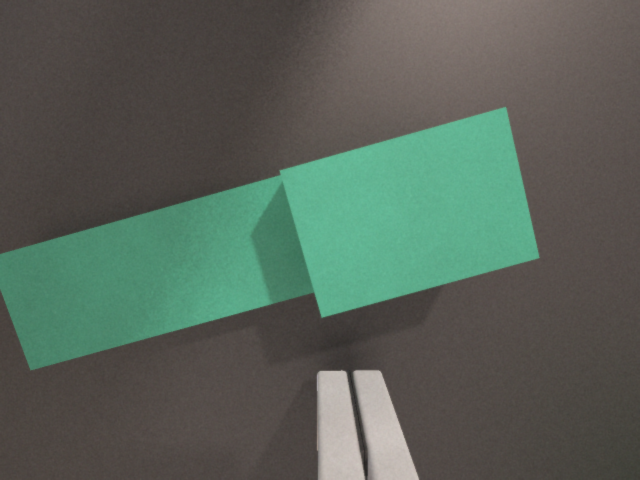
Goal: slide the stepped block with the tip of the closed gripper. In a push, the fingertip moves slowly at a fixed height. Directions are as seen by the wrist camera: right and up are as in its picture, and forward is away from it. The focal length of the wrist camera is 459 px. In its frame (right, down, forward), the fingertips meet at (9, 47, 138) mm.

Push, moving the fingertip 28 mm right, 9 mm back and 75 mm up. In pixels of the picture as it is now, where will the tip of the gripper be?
(449, 141)

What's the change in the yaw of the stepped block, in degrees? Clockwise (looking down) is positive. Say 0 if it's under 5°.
-28

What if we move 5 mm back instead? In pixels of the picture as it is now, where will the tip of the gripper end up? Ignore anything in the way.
(350, 402)

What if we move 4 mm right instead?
(362, 396)
